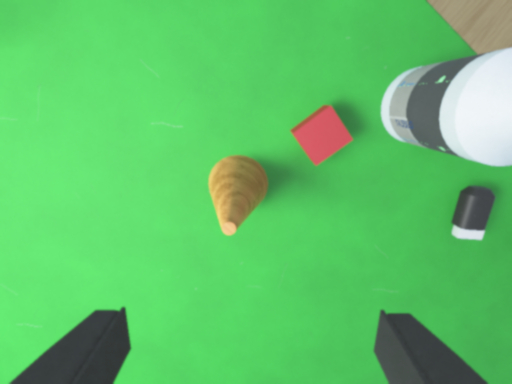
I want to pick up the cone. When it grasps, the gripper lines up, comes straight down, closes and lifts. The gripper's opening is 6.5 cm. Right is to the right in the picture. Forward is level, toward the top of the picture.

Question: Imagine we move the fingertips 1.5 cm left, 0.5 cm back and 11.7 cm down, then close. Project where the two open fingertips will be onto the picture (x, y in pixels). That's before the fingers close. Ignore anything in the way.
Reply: [181, 201] and [281, 202]

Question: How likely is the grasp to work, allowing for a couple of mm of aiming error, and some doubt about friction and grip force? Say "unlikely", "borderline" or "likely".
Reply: borderline

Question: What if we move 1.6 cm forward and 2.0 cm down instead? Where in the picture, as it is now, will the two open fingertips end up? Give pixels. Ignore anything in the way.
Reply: [148, 239] and [357, 242]

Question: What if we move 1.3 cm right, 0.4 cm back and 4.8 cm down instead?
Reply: [207, 252] and [361, 253]

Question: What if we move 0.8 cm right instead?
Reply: [157, 327] and [405, 330]
